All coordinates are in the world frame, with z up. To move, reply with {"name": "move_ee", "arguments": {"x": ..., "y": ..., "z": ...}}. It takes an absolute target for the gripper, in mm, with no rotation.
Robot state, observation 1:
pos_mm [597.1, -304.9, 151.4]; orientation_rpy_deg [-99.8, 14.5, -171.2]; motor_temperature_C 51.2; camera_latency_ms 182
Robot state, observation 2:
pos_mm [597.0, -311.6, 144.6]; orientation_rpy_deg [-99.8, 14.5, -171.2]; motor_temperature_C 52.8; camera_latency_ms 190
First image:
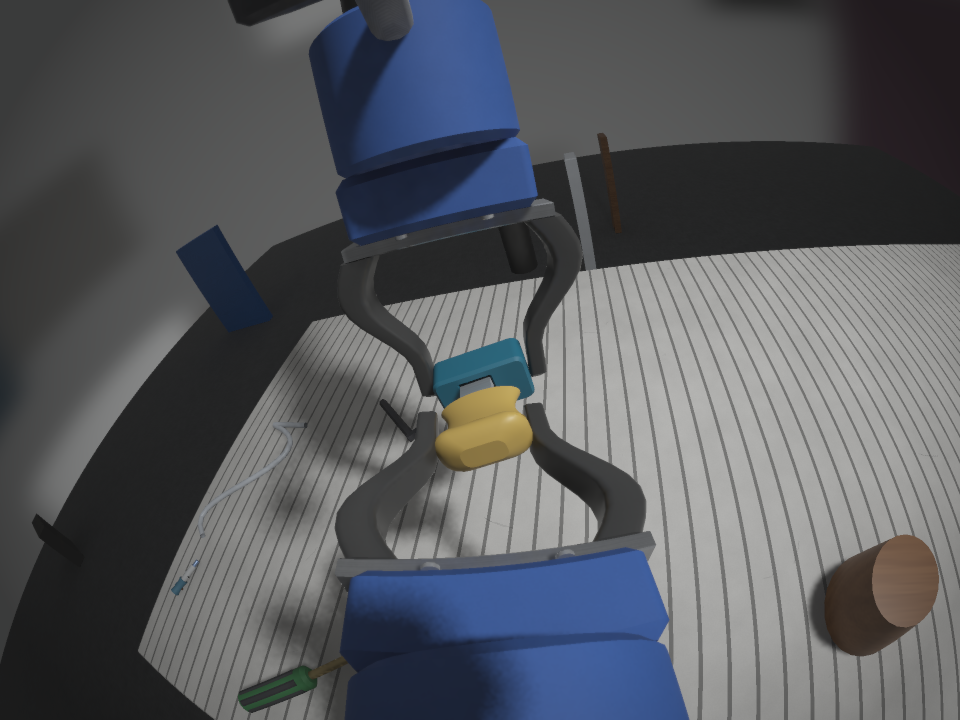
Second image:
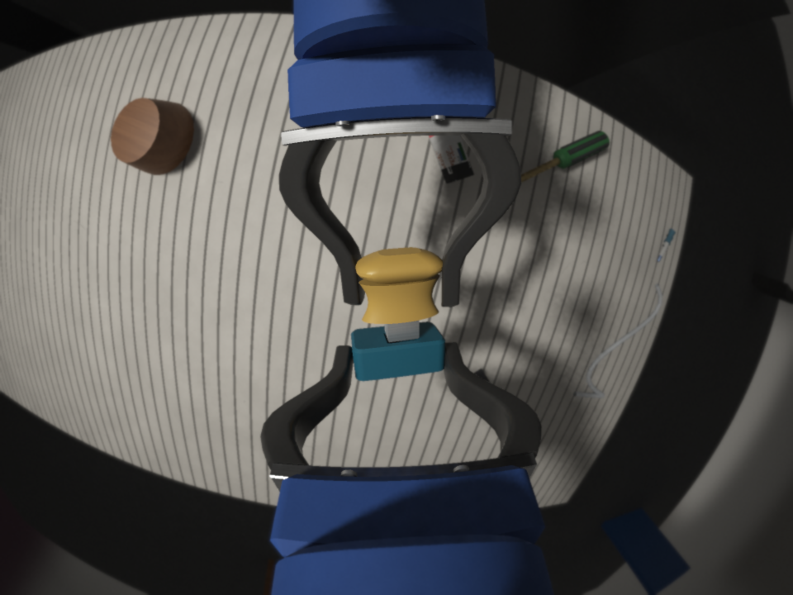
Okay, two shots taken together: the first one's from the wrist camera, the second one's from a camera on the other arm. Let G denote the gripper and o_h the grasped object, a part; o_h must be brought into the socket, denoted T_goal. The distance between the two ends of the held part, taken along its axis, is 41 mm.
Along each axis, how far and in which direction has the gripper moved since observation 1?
[-0.1, -6.7, -6.8]
